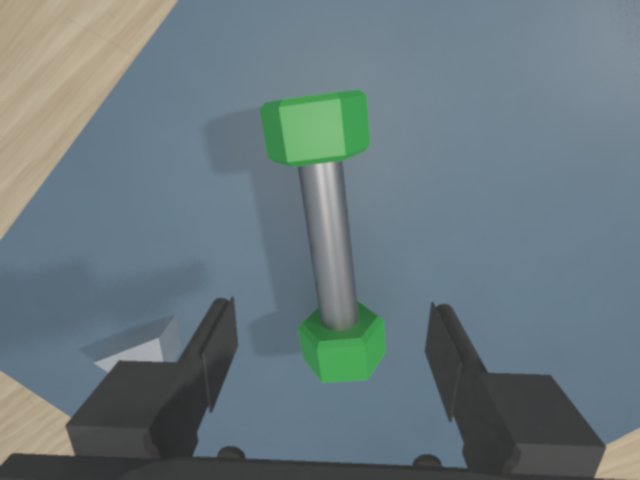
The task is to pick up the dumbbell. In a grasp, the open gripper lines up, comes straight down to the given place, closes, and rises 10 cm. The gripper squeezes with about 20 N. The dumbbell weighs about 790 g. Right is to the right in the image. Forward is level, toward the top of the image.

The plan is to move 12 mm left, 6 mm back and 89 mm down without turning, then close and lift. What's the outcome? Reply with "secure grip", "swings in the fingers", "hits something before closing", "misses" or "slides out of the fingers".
secure grip

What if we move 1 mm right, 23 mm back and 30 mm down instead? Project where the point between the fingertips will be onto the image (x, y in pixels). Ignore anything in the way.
(333, 330)

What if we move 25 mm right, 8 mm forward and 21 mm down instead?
(395, 276)

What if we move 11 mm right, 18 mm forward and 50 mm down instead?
(356, 228)

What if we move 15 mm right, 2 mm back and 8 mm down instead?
(373, 316)
